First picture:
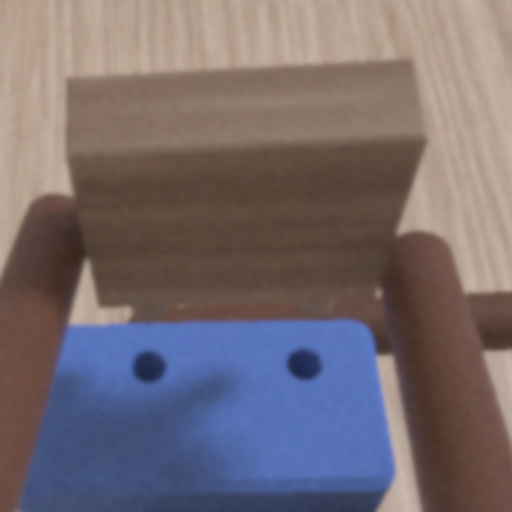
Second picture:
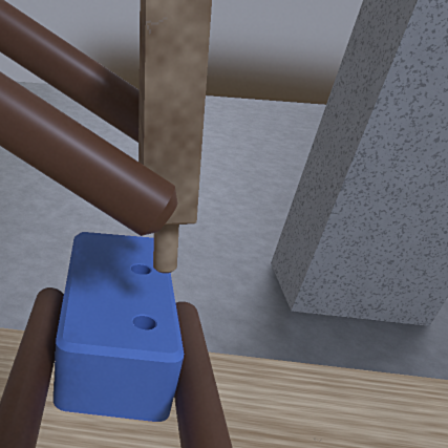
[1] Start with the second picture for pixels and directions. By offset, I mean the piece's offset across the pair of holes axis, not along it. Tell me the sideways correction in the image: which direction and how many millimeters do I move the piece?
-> Left, 2.2 mm

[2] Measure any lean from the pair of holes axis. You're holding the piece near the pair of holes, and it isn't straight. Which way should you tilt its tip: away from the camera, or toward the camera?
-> away

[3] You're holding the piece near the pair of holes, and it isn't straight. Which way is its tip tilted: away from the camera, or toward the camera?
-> toward

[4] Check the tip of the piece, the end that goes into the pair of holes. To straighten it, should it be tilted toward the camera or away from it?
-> Away from it

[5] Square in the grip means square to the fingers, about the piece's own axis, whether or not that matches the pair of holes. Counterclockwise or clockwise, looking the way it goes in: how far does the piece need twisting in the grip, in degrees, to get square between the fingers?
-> clockwise, 8 degrees

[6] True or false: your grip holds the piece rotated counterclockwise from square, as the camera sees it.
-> True

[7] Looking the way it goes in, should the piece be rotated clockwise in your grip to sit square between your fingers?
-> Yes

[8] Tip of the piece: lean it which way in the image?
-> Left

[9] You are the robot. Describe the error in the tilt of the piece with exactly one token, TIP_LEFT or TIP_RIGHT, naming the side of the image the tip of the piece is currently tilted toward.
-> TIP_RIGHT
